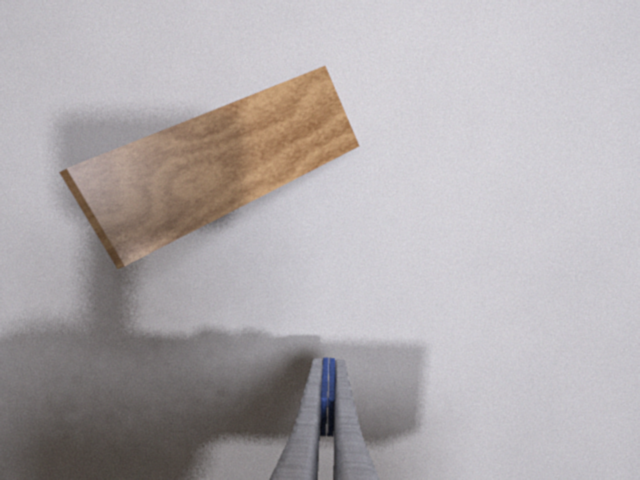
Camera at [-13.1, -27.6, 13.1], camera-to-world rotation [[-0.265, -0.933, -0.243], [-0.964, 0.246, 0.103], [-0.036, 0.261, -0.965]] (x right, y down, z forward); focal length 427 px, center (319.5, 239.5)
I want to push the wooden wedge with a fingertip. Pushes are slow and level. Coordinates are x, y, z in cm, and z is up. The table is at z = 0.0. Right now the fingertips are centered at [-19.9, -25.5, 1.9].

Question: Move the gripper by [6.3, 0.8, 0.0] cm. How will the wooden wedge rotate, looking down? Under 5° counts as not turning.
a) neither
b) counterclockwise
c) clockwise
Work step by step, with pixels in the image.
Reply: The push goes from [328, 374] to [236, 172].
In the image, it goes mostly up.
The center of mass is at [209, 168]. Projected to the push's height, it's at [203, 171].
The push's line passes right of the center of mass.
Pushing up, right of the center of mass, turns it counterclockwise.
Answer: b

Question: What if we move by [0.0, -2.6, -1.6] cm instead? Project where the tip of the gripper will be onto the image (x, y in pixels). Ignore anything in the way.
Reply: [405, 328]

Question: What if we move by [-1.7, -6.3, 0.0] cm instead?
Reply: [555, 377]
